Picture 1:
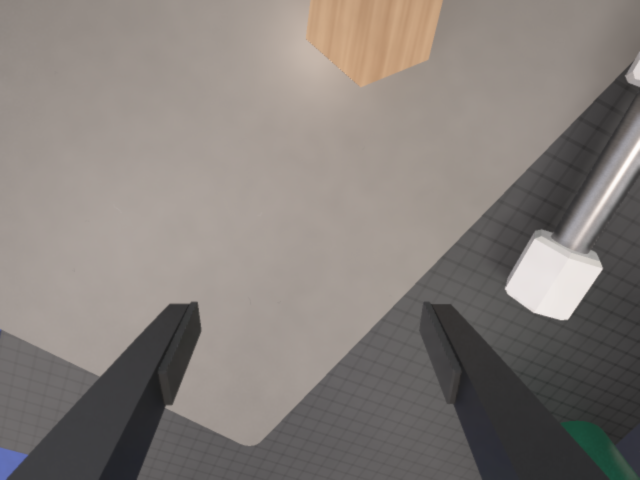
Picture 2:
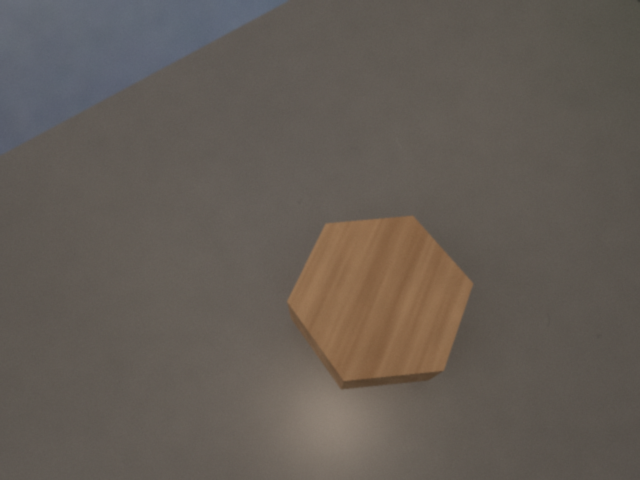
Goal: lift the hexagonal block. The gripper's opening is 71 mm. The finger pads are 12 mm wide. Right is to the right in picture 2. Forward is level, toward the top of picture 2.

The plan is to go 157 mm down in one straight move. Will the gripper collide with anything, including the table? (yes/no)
yes
